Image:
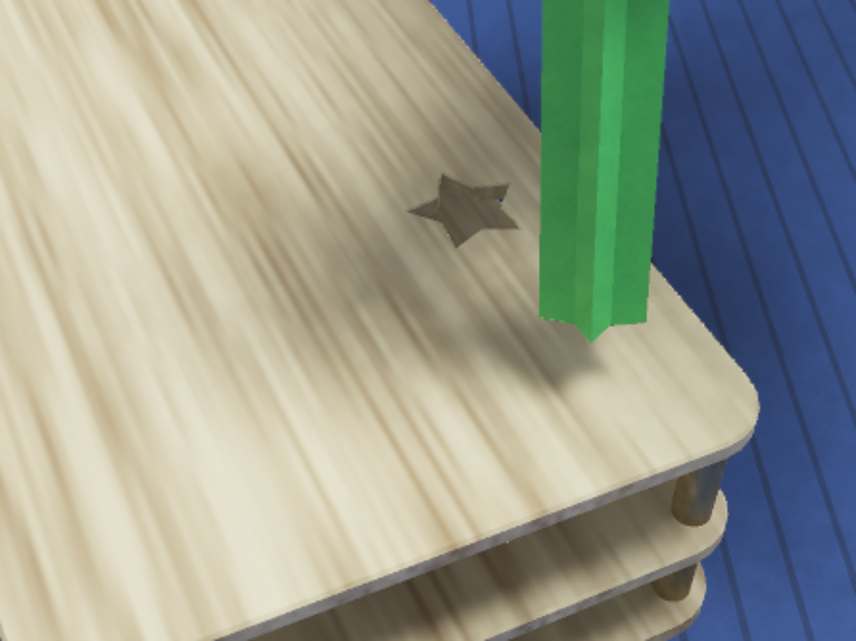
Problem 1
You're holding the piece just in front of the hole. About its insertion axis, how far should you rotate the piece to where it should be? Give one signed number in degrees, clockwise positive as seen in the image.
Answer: +4°
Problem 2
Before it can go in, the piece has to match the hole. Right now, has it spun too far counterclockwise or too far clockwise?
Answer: counterclockwise
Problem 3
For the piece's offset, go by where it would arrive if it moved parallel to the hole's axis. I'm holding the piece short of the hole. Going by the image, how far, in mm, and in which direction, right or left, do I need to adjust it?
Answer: 15.9 mm, left
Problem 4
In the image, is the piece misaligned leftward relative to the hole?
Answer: No
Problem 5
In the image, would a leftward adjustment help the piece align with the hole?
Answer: Yes
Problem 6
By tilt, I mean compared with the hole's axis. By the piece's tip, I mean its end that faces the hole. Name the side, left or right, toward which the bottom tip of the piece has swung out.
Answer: right
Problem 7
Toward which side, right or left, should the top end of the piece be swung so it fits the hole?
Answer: right
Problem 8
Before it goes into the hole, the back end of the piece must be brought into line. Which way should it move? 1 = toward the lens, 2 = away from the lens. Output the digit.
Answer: 1
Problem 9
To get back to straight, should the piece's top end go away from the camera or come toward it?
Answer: Toward
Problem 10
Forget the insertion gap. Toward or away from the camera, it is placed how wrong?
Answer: Too much toward the camera
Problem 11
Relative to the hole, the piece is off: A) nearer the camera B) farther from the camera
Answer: A
